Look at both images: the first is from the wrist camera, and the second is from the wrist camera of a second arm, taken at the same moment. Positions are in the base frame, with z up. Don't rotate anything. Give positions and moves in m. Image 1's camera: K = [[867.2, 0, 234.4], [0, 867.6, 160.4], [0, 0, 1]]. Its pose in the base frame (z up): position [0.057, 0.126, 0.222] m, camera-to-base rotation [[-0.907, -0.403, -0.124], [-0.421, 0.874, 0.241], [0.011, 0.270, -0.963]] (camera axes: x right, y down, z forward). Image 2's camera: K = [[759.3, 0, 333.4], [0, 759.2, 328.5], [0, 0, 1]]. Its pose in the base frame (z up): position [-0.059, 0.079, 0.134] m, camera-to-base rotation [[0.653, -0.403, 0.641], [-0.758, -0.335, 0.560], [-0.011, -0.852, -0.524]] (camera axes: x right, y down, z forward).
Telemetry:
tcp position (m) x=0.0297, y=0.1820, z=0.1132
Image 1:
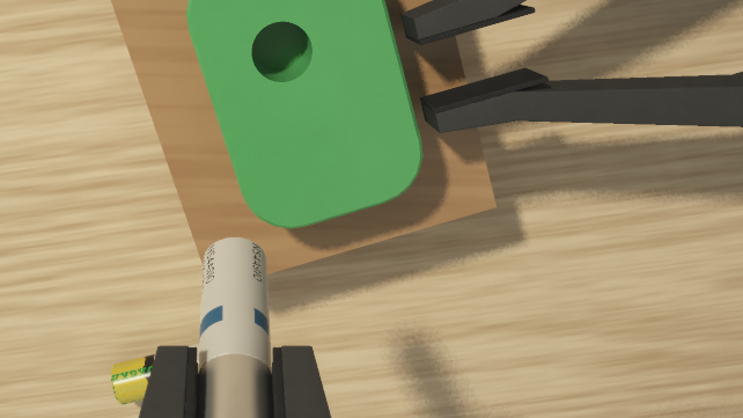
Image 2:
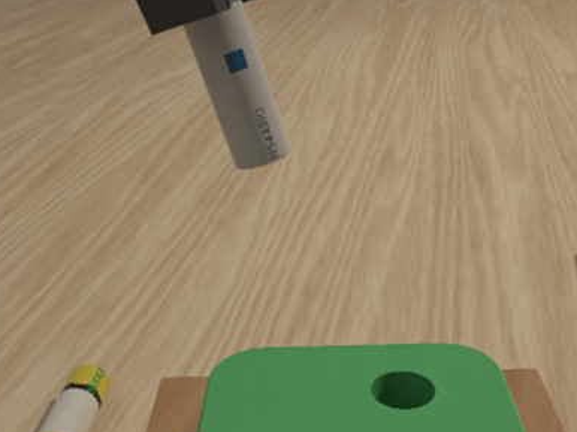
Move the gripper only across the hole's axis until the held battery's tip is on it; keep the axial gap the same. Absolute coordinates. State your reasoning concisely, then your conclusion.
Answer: Now at x=0.0297, y=0.1820, z=0.1132
Move by x=0.0032, y=-0.0302, z=0.0000
x: 0.0297 + 0.0032 = 0.0329
y: 0.1820 - 0.0302 = 0.1518
z: 0.1132 + 0.0000 = 0.1132
=> x=0.0329, y=0.1518, z=0.1132
